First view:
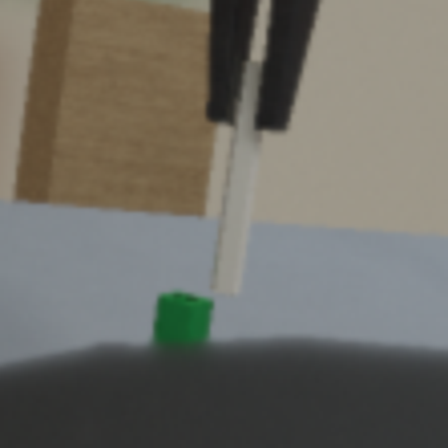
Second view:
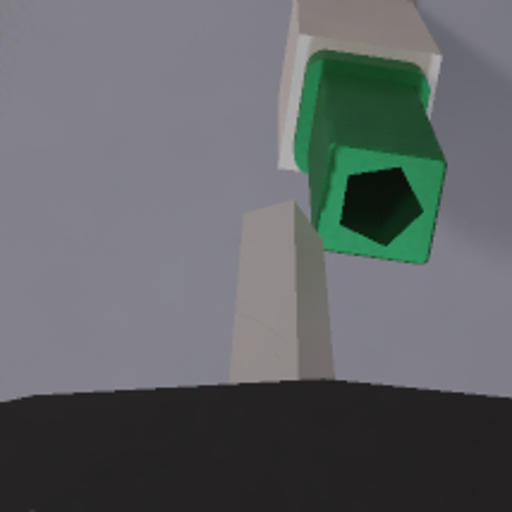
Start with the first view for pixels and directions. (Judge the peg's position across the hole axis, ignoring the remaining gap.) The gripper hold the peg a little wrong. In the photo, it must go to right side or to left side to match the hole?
Left side
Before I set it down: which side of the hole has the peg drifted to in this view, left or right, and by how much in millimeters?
Right, 12.3 millimeters
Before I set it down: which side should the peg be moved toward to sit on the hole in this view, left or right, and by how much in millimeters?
Left, 12.3 millimeters
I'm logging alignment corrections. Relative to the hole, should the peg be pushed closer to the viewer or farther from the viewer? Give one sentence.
It should be pushed farther from the viewer.
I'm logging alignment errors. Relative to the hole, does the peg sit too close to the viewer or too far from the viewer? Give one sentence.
It sits too close to the viewer.
